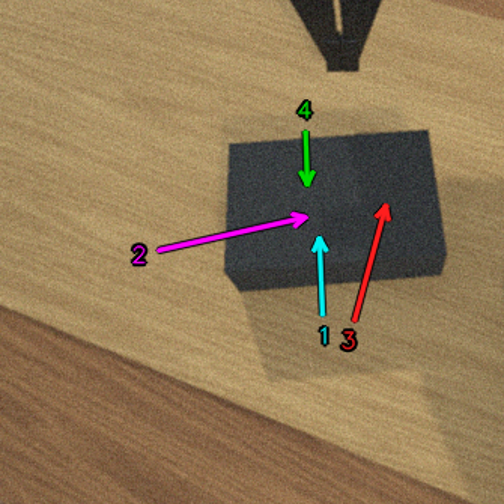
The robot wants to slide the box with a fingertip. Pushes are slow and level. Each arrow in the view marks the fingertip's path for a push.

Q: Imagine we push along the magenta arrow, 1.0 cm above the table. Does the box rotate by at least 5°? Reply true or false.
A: false

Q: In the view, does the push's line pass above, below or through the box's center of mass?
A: Through it

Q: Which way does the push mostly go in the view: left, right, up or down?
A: right
